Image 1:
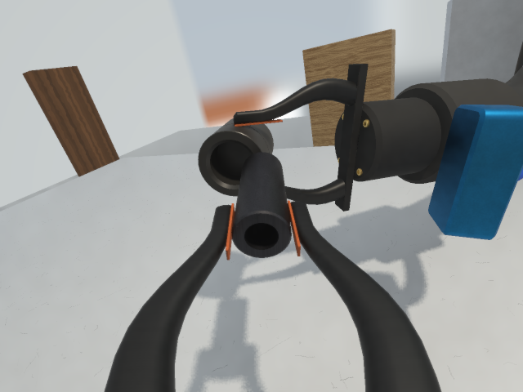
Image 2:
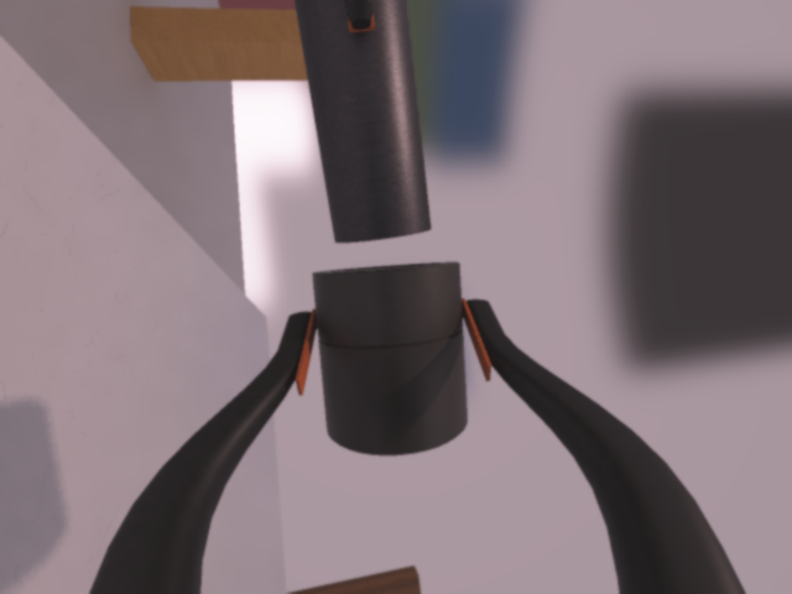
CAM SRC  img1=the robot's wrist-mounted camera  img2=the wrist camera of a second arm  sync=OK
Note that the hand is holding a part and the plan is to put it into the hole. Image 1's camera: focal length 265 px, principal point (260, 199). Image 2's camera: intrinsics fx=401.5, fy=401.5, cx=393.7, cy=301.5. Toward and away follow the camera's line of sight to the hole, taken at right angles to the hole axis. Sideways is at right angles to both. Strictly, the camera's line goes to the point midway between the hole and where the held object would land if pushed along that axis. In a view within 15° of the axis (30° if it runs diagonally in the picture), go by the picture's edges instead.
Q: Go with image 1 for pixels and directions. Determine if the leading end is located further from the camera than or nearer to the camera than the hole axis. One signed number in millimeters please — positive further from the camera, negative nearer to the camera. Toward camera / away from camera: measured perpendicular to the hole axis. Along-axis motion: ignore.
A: -10

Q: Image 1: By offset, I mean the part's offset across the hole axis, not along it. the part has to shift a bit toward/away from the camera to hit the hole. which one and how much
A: away, 10 mm

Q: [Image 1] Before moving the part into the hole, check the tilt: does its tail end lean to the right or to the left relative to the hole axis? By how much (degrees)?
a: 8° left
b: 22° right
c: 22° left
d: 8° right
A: d

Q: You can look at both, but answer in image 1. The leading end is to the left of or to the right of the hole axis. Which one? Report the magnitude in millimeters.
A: 18 mm right

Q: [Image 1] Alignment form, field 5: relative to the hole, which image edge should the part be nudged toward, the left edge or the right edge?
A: Left edge
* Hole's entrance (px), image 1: (231, 165)
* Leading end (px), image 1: (262, 171)
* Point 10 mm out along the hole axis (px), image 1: (227, 171)
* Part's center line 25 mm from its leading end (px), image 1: (262, 192)
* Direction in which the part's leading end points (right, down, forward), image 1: [0.01, -0.52, 0.86]
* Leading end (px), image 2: (383, 235)
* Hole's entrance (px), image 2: (386, 267)
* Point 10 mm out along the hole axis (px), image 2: (383, 232)
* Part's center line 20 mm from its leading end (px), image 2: (371, 147)
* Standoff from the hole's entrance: 8 mm
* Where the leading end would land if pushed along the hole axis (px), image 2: (385, 269)
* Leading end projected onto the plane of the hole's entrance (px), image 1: (264, 166)
